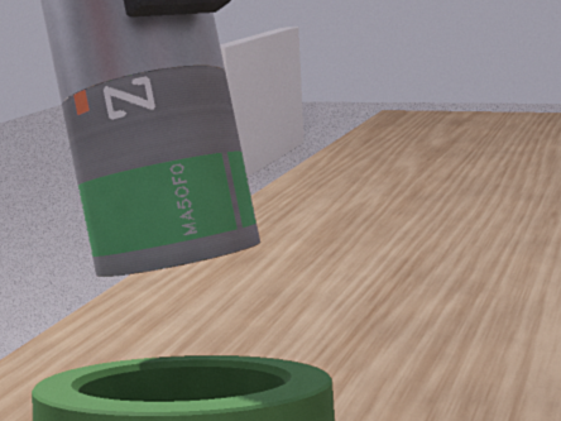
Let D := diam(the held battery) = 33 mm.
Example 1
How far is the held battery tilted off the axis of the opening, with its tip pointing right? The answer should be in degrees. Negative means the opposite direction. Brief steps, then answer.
Tip at (178, 259)
30 mm back along its center line: (148, 111)
If it were straight, that would be at (171, 110)
The difference has a component of 23.1 px left
At about 5.0 px/mm, that's 23.1 / 5.0 = 4.6 mm
Its back end leans asin(4.6 / 30) = 9° that way, so its tip points right
=> +9
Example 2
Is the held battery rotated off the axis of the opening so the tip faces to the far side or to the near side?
Far side
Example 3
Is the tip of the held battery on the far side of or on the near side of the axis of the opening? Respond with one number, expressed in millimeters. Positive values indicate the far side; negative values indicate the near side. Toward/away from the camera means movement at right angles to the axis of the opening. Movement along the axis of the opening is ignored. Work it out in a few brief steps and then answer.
Tip at (178, 259), opening at (180, 377)
Gap along the axis ≈ 19.2 mm
Pushed straight in, it lands at (183, 358)
Its miss has a component of 18.6 px to the far side
Scale that way ≈ 0.94 px/mm
Offset = 18.6 / 0.94 = 19.8 mm
=> +19.8
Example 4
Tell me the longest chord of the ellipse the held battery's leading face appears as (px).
168 px
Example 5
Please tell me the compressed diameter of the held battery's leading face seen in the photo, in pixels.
13 px
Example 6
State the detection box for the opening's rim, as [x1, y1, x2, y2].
[78, 360, 284, 400]
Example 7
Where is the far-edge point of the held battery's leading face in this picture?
(177, 254)
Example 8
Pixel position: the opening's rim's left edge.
(79, 381)
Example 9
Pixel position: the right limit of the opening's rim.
(283, 373)
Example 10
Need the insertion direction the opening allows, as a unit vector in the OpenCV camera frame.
[0.04, 1.00, -0.08]
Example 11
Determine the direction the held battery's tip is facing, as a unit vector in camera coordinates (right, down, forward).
[0.20, 0.98, -0.01]
